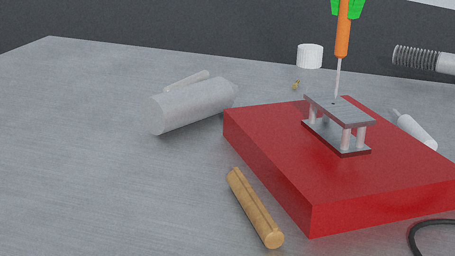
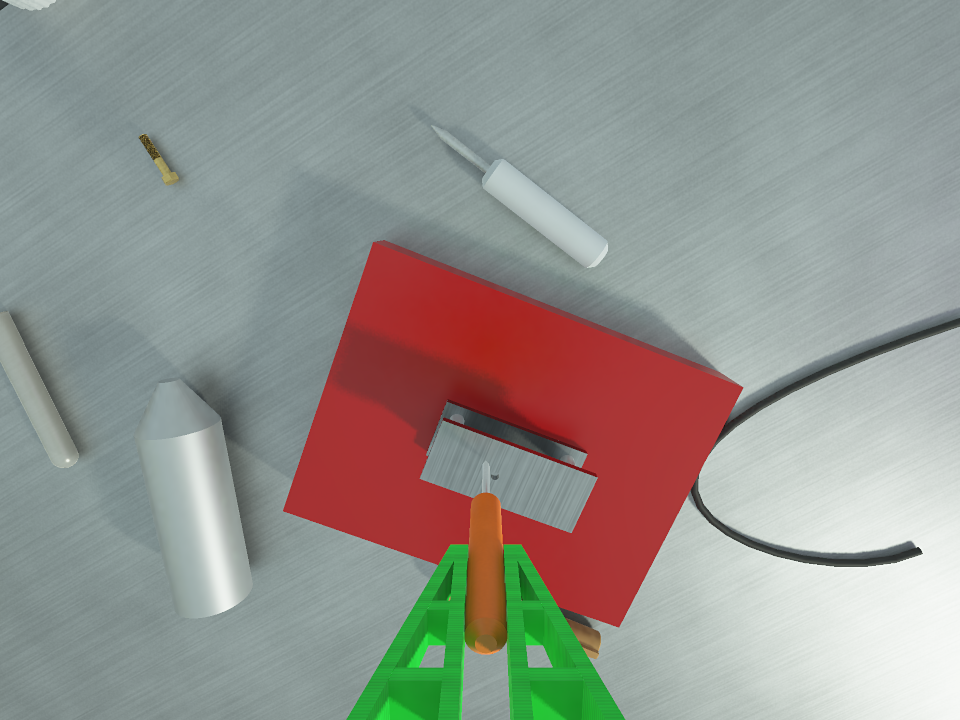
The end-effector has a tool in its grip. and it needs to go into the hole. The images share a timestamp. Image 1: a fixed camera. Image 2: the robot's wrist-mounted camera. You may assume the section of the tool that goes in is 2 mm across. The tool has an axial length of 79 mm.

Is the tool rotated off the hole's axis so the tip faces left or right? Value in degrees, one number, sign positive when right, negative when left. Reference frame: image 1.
0.0
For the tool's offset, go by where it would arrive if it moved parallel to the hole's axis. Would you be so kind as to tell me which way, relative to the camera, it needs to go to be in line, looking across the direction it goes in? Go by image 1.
Toward the camera
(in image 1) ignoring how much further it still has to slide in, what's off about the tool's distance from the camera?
it's too far
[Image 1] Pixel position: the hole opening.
x=333, y=103
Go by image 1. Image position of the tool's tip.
x=335, y=98
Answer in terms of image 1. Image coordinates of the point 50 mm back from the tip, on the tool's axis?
x=344, y=19
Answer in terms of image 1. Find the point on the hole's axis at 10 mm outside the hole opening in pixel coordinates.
x=334, y=88
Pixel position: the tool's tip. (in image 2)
x=485, y=461
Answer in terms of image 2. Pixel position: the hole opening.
x=495, y=476
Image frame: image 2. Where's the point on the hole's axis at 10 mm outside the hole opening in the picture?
x=495, y=490
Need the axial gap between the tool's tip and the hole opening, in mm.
1 mm
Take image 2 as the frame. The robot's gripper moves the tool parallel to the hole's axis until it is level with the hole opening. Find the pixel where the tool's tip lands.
x=485, y=459
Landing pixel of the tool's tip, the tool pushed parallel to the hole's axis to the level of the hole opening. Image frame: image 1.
x=335, y=100
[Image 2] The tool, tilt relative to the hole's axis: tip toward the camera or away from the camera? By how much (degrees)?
Toward, 0.3°
